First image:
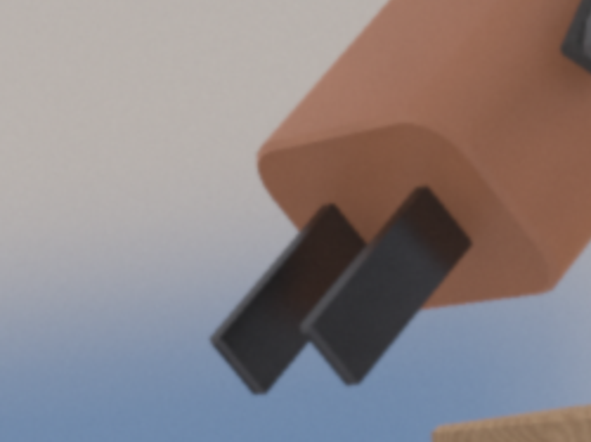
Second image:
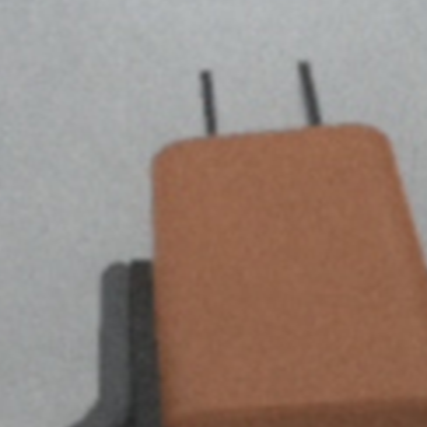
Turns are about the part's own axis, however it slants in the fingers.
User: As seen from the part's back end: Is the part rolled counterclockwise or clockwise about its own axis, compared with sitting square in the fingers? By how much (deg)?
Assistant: counterclockwise, 10 degrees

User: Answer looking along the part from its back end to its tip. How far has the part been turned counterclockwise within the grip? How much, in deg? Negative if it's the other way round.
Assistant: 10

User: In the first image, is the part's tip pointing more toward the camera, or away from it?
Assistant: toward

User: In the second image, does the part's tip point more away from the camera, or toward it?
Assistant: away

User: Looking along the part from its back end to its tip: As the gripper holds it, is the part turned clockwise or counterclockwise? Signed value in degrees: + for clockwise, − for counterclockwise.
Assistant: -10
